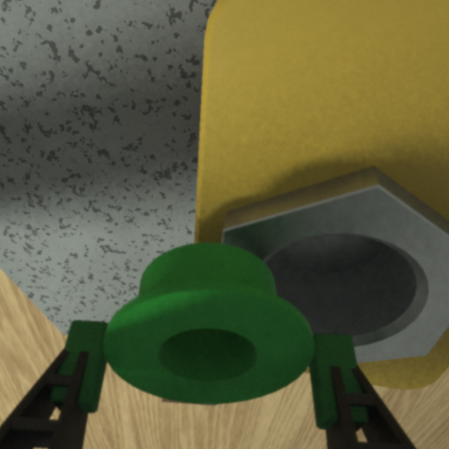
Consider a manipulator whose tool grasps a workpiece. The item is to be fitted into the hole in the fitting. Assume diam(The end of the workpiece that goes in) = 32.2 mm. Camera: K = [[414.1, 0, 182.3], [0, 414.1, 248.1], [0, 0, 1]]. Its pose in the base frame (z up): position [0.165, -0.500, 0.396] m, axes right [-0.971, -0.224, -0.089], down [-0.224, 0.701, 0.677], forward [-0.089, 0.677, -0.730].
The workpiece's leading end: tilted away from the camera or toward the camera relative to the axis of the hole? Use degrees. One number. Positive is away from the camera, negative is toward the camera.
-3

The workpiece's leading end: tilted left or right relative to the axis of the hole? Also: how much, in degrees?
left, 9°

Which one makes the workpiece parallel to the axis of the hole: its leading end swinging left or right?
right

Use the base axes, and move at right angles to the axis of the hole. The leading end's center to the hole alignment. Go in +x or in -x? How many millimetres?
-x, 29.6 mm

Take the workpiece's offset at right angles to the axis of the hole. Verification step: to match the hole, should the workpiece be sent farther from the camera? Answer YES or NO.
YES

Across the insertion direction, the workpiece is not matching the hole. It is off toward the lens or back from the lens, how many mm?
Toward the lens, 5.1 mm.

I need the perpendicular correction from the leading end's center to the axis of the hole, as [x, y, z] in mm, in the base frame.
[-29.6, -4.9, 3.2]

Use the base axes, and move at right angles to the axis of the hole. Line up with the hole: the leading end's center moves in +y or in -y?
-y

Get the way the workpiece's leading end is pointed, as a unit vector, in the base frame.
[0.06, -0.01, -1.00]

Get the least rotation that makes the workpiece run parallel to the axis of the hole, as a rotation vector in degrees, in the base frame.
[-1, 9, 0]
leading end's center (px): (206, 291)
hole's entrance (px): (332, 297)
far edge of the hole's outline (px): (323, 342)
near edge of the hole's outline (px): (344, 240)
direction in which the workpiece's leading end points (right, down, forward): [0.03, -0.70, 0.72]
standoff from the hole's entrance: 5.4 mm
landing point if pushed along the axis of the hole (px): (210, 275)
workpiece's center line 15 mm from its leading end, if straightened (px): (196, 343)
